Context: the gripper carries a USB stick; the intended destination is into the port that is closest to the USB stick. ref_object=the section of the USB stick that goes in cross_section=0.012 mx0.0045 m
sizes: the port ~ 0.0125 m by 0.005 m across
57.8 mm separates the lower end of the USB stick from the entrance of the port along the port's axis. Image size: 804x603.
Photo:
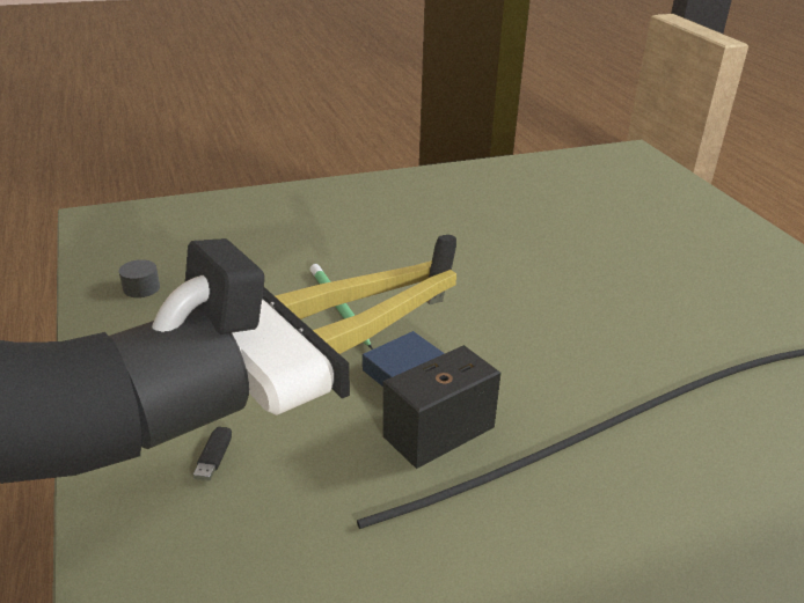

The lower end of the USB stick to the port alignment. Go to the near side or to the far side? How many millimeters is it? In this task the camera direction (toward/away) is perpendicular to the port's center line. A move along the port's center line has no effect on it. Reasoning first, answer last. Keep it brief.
Tip at (434, 301), port at (430, 367)
Gap along the axis ≈ 57.8 mm
Pushed straight in, it lands at (430, 367)
Its miss has a component of 0.0 px to the near side
Scale that way ≈ 0.83 px/mm
Offset = 0.0 / 0.83 = 0.0 mm
So: 0.0 mm
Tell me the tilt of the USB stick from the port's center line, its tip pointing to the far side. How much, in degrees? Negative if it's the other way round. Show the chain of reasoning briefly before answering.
If it were straight, the USB stick would be seen about 57° from end-on
It's seen about 62° from end-on
Its upper end leans 62 - 57 = 5° to the far side, so its tip points to the near side
So: -5
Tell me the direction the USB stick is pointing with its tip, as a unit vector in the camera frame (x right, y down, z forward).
[-0.16, 0.84, 0.51]
